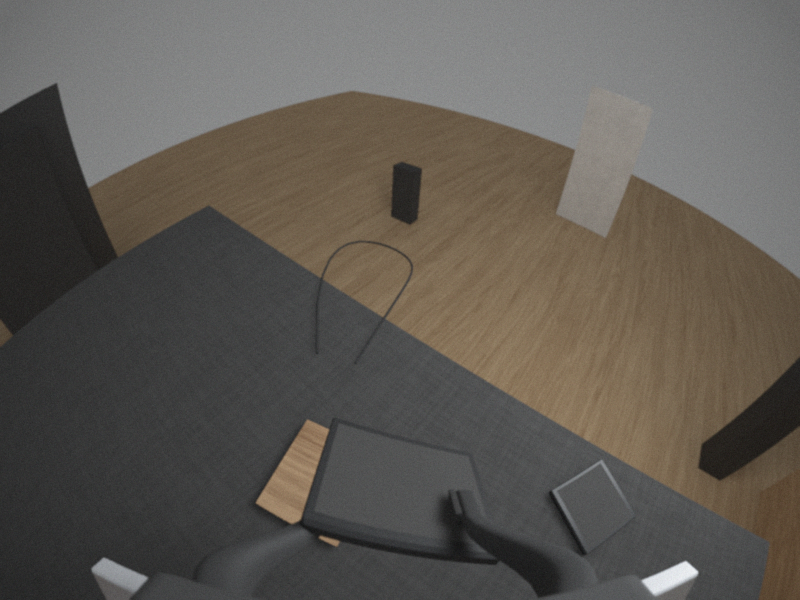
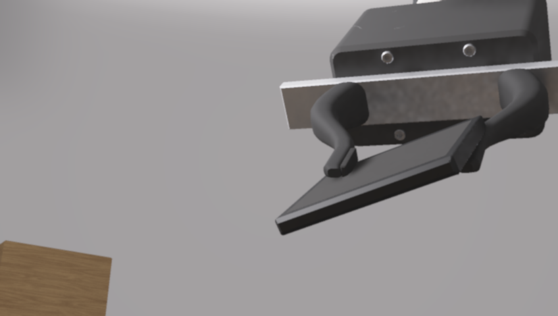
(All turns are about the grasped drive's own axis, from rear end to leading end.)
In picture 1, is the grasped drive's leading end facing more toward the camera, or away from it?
away
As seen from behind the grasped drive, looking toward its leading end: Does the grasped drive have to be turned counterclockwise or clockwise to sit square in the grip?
counterclockwise
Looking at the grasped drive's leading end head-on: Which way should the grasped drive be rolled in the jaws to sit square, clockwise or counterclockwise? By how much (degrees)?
clockwise, 18°
